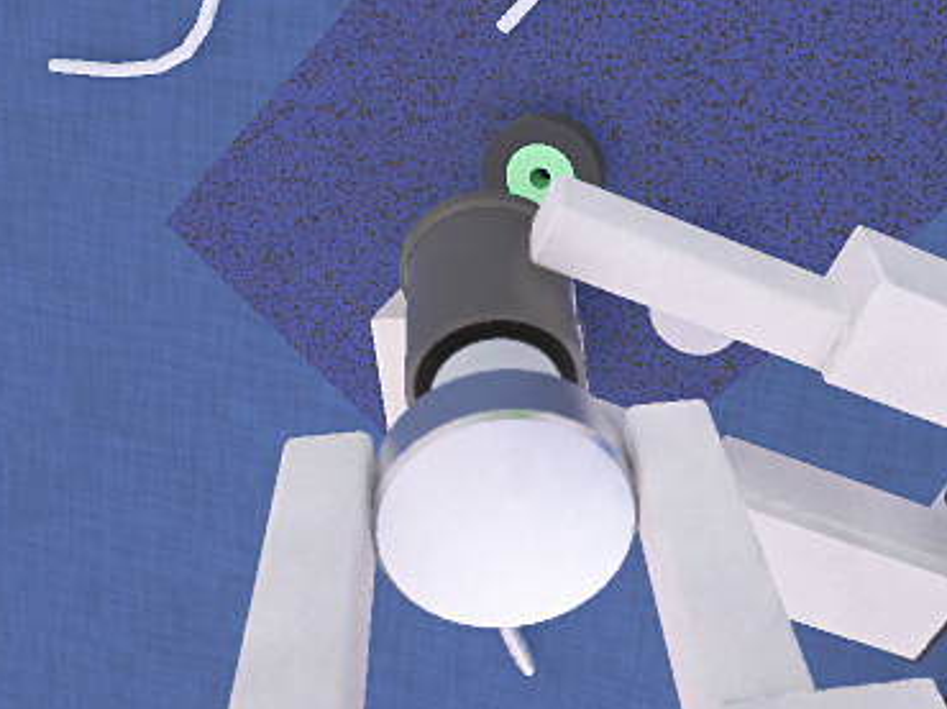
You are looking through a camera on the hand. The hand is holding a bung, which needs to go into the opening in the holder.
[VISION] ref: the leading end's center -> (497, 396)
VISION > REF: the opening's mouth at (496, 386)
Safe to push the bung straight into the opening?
No. Swing the bung's rear end 6.9 deg further from the camera, pivoting on its leading end. Then guide it straight in.
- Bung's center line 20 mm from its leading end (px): (503, 470)
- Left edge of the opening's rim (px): (413, 394)
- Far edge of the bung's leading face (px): (501, 450)
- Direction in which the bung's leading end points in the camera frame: [-0.11, -0.38, 0.92]
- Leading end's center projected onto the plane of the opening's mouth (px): (496, 386)
